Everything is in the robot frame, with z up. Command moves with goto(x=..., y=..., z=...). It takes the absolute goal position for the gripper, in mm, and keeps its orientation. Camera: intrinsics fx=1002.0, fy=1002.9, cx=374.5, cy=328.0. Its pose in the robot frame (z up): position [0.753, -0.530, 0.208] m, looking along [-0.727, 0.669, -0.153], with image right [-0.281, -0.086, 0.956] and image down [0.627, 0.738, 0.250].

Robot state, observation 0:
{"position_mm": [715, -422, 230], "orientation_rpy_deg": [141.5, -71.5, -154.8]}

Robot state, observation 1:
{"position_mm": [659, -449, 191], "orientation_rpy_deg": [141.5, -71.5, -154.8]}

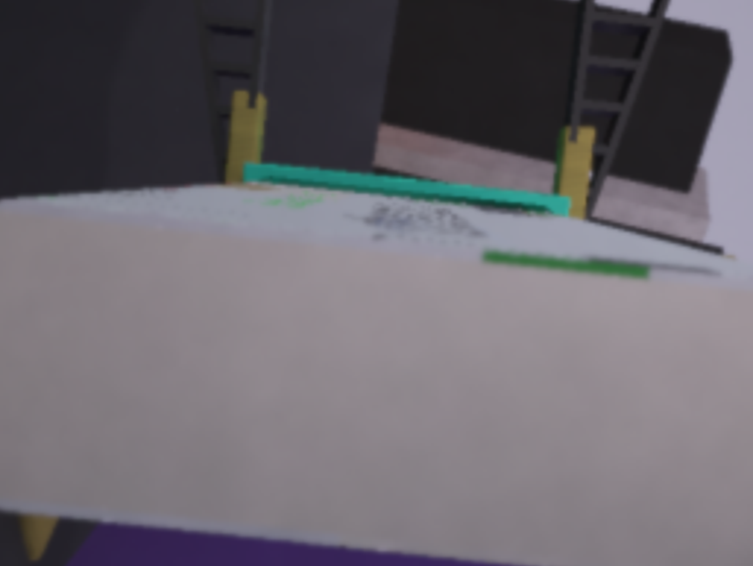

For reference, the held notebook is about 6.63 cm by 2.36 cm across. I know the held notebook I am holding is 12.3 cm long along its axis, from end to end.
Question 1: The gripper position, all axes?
[659, -449, 191]

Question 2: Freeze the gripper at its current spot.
goto(x=659, y=-449, z=191)

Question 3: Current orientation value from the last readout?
[141.5, -71.5, -154.8]
